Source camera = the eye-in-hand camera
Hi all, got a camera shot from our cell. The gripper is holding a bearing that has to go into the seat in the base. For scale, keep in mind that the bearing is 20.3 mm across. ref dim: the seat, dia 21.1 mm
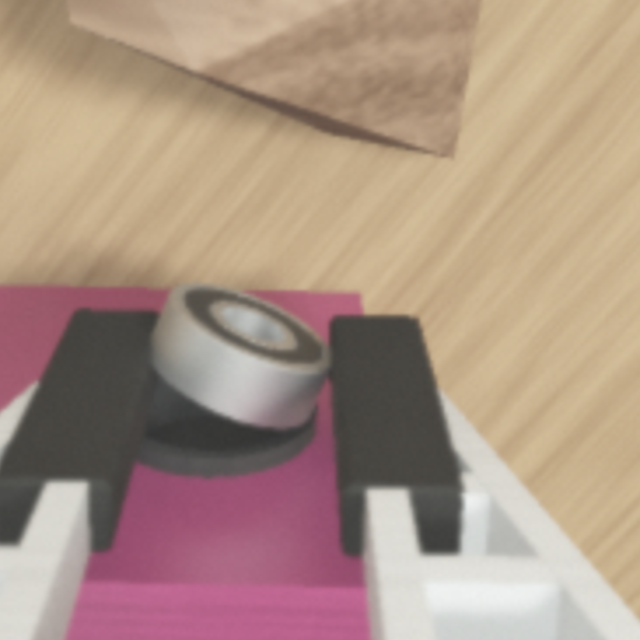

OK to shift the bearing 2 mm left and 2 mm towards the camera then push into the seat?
No. That move goes the wrong way. Swing the bearing's rear end 22° left and 3° towards the camera, pivoting on its leading end. Move the bearing 2 mm left and 2 mm away from the camera. Then guide it straight in.
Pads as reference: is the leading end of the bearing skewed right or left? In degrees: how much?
Left, 22°
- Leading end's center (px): [229, 378]
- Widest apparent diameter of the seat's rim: 179 px
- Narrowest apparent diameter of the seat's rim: 85 px
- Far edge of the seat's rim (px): [214, 365]
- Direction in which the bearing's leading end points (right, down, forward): [-0.40, 0.89, 0.21]
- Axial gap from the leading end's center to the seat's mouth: 5 mm
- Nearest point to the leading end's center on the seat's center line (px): [214, 369]
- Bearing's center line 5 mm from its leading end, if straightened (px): [229, 338]
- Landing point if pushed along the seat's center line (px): [229, 414]
